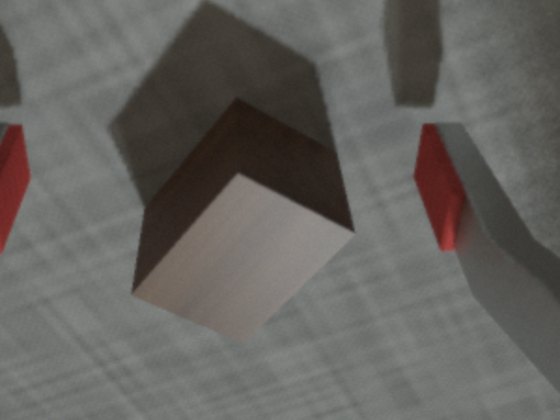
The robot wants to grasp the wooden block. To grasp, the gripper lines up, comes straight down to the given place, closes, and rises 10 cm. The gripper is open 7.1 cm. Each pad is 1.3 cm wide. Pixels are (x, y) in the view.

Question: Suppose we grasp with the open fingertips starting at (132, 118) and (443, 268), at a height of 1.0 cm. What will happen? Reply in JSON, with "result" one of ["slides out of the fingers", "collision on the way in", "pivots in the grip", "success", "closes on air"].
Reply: {"result": "success"}
